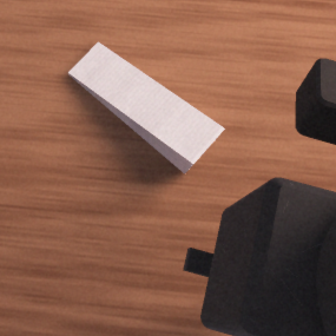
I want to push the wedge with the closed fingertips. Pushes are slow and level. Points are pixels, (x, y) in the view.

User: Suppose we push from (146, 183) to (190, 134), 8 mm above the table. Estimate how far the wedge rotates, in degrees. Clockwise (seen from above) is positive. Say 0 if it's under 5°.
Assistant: -31
